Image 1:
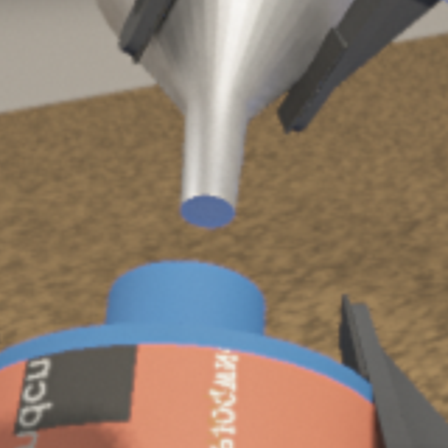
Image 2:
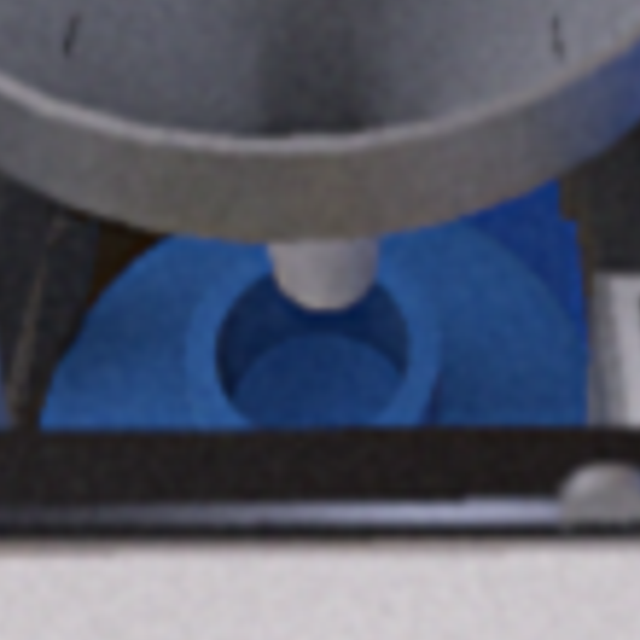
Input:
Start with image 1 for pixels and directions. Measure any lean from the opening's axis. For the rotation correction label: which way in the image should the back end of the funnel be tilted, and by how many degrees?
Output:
Left, 2°
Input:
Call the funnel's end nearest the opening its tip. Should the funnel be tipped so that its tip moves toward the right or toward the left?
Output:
Its tip should move toward the right.
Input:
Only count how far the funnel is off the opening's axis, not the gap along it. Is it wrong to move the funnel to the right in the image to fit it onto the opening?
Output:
Yes
